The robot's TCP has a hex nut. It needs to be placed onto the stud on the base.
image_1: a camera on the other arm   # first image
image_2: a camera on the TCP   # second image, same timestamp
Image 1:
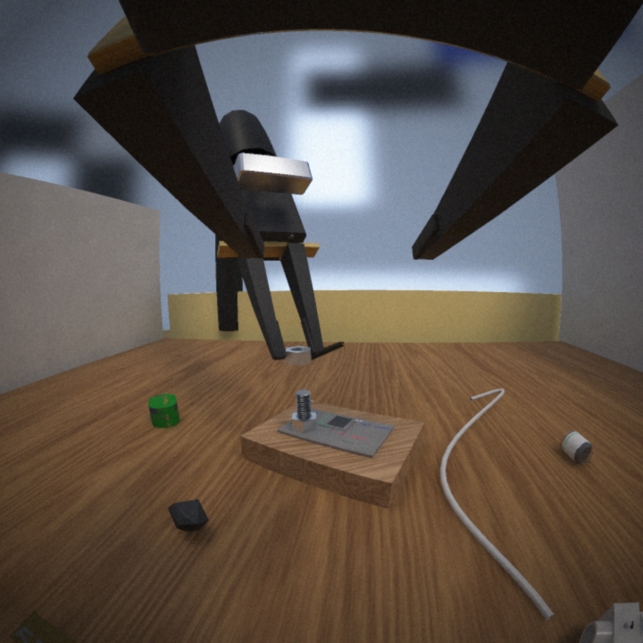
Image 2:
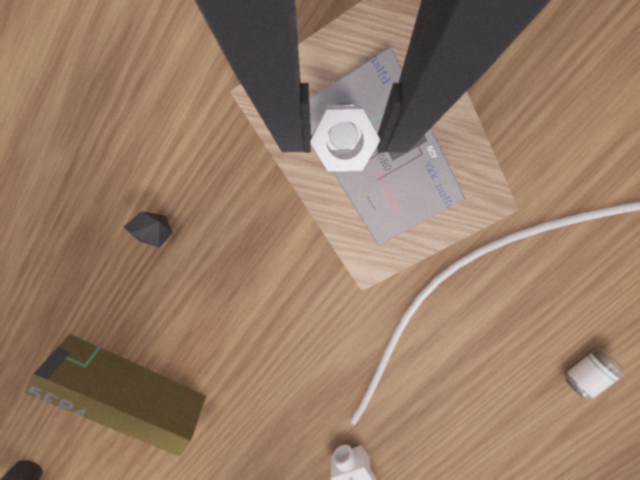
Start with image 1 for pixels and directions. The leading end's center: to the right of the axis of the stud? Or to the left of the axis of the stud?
left
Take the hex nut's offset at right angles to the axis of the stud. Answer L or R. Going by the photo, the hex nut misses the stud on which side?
L
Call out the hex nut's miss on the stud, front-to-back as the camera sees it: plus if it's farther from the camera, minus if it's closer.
+3.2 mm
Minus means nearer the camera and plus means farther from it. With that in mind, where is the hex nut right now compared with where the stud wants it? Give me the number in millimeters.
+3.2 mm
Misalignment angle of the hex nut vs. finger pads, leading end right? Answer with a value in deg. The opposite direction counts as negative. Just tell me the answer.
+0.2
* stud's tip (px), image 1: (303, 392)
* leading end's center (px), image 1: (298, 362)
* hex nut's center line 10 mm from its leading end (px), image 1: (298, 349)
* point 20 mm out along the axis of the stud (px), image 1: (302, 368)
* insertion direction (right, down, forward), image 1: [0.02, 0.99, 0.13]
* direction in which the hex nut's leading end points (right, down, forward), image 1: [0.02, 0.99, 0.14]
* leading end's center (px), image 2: (343, 135)
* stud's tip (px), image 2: (343, 135)
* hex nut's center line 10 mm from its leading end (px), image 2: (345, 141)
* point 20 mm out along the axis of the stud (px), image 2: (346, 145)
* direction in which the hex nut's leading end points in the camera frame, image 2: [0.00, -0.41, 0.91]
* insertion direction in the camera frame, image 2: [0.00, -0.41, 0.91]
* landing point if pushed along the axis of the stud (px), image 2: (340, 125)
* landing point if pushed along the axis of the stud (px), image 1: (299, 391)
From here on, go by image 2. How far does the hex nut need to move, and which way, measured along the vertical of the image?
4.1 mm toward the bottom
